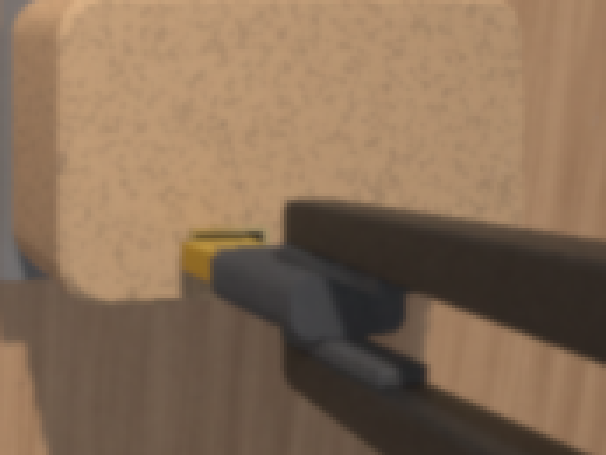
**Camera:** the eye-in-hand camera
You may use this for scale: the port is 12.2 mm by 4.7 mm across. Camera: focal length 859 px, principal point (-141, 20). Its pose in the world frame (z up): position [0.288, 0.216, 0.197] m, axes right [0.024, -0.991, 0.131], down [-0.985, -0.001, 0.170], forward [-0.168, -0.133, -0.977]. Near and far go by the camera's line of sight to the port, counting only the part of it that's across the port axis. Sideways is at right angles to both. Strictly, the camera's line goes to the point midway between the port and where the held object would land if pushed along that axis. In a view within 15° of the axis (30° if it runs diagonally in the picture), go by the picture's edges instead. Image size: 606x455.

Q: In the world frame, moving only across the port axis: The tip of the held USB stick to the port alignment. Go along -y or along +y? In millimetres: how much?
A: -y, 3.6 mm
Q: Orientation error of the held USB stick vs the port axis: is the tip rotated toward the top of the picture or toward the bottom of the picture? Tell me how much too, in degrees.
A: Down, 2°
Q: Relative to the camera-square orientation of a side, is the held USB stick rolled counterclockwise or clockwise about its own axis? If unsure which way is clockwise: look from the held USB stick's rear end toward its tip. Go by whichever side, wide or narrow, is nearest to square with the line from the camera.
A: Counterclockwise
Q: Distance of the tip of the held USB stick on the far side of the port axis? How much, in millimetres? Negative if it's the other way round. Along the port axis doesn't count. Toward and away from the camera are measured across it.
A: -3.1
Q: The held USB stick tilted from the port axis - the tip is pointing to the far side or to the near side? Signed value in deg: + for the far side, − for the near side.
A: 1
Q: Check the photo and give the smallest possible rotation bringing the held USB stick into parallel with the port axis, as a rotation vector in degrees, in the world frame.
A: [0, -3, 0]
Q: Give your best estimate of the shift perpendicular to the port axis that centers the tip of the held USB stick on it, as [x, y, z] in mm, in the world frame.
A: [0.4, -3.6, -0.1]
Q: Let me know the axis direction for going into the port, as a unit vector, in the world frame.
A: [-0.18, 0.00, -0.98]
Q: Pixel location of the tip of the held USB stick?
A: (215, 253)
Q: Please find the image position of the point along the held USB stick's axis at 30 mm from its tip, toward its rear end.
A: (346, 305)
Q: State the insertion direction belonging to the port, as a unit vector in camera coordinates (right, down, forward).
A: [-0.13, 0.01, 0.99]
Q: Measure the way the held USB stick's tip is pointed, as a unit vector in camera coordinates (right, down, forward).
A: [-0.13, 0.06, 0.99]
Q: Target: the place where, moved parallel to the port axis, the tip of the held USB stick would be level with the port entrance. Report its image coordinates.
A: (207, 250)
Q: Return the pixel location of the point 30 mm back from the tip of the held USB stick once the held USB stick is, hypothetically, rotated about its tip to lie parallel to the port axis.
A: (347, 315)
